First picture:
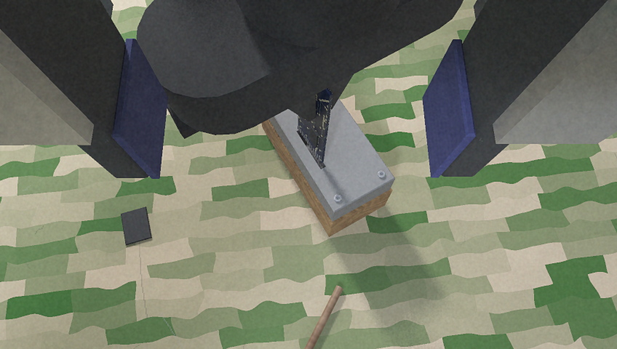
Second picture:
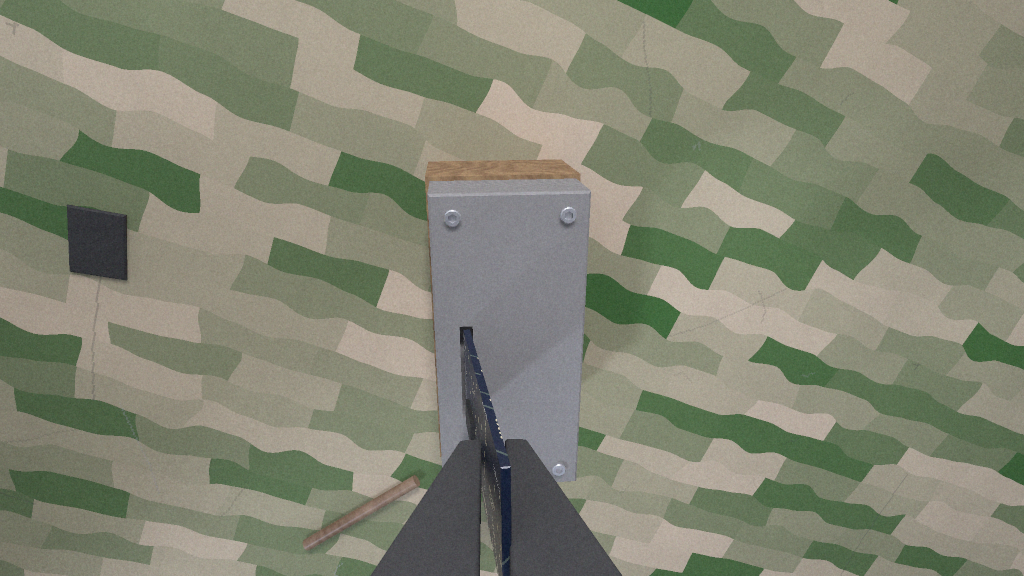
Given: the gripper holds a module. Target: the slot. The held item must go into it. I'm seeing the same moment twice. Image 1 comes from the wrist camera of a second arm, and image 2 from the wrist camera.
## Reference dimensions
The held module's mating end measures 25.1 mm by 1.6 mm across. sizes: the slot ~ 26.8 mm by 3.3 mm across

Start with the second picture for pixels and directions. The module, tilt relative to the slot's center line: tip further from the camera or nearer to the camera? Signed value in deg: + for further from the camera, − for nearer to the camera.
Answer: 3.7

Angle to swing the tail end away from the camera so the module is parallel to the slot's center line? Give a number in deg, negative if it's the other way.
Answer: 3.7

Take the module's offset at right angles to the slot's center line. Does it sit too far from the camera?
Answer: No.

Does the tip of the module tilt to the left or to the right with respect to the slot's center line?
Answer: left

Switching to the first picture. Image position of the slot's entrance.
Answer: (310, 148)

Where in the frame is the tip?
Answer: (310, 145)

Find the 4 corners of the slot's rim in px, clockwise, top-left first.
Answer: (296, 131), (301, 128), (326, 166), (320, 169)

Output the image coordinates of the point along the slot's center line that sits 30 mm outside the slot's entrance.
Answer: (311, 121)

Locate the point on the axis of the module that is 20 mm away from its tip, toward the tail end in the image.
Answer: (312, 124)

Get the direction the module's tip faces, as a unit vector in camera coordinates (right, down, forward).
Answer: [-0.04, 0.47, 0.88]

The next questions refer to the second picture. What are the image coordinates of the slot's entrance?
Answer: (467, 373)

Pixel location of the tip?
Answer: (468, 375)

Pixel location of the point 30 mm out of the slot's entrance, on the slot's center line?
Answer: (472, 444)

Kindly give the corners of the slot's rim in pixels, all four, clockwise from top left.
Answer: (459, 326), (472, 326), (475, 416), (462, 417)

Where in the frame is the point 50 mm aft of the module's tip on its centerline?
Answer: (498, 502)

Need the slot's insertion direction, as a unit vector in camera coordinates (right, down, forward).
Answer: [-0.11, -0.36, 0.93]

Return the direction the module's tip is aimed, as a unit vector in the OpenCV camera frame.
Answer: [-0.18, -0.29, 0.94]

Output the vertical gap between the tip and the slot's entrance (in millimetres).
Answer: 2 mm

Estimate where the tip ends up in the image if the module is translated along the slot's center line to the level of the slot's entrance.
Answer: (467, 370)

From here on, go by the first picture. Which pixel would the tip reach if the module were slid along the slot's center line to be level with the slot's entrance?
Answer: (310, 147)
